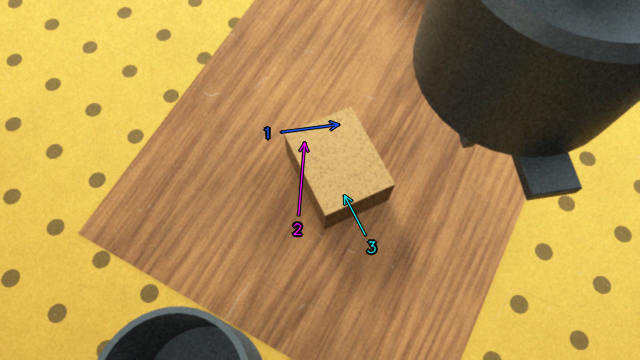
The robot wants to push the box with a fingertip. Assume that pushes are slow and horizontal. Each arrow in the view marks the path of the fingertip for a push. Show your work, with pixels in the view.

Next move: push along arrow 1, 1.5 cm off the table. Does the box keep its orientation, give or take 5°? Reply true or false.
Center of mass: [337, 168]
Path: [281, 132] to [338, 124]
Looking along the push, its line passes 3.7 cm left of the center of mass.
Pushing on the left turns it clockwise.
Answer: false
